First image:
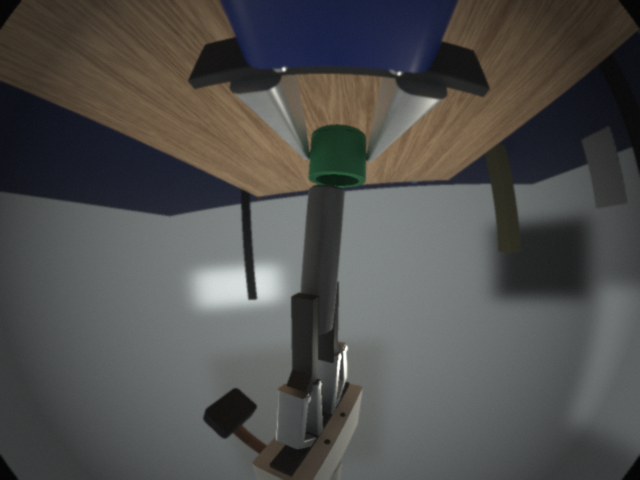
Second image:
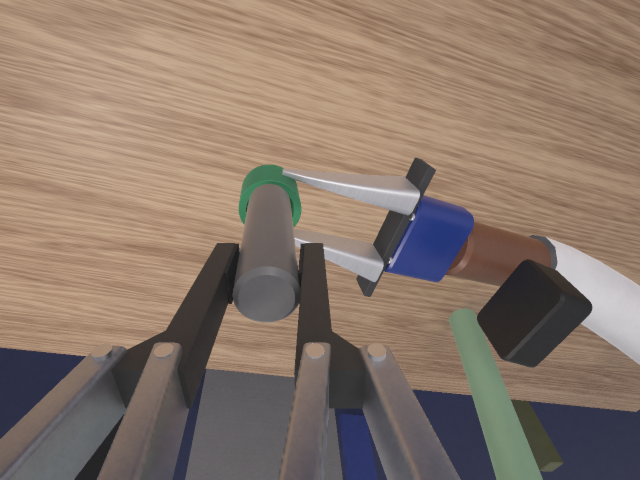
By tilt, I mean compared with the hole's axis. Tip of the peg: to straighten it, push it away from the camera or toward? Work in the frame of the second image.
Toward
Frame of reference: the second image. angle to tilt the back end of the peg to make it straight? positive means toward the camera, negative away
-2°
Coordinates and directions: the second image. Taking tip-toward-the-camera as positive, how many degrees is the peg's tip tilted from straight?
-2 degrees
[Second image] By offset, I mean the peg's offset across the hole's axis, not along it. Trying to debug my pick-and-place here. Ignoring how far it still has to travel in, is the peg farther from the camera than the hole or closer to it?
Closer
